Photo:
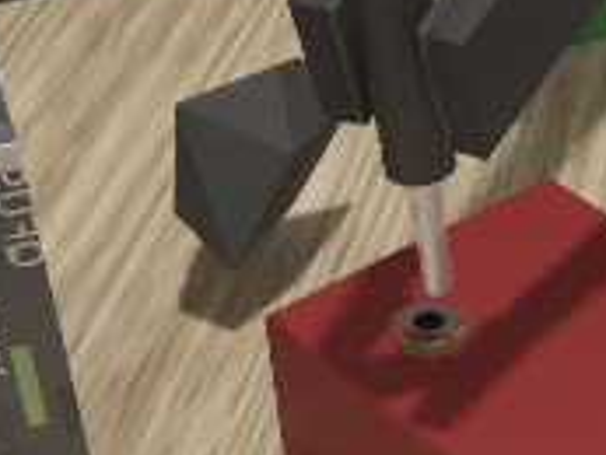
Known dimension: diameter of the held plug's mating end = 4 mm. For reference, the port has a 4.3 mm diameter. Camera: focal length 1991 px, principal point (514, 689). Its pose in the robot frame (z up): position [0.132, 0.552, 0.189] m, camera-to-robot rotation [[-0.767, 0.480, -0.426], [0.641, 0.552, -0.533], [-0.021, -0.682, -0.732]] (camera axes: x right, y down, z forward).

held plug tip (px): (439, 290)
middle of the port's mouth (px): (429, 321)
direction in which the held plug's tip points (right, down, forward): [0.11, 0.70, 0.70]
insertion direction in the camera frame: [0.02, 0.68, 0.73]
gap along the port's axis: 8.0 mm
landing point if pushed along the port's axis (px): (442, 340)
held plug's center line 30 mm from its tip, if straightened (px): (427, 81)
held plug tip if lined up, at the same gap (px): (426, 271)
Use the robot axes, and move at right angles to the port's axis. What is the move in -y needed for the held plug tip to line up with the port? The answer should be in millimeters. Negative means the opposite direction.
4.4
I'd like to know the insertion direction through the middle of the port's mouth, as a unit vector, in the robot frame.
[0.00, 0.00, -1.00]
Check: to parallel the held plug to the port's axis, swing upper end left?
no
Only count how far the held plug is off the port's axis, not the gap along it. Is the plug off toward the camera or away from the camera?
toward the camera
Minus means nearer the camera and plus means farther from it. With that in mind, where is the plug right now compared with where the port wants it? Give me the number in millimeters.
-4.3 mm
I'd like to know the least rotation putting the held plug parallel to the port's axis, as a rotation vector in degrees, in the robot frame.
[-5, -2, 0]
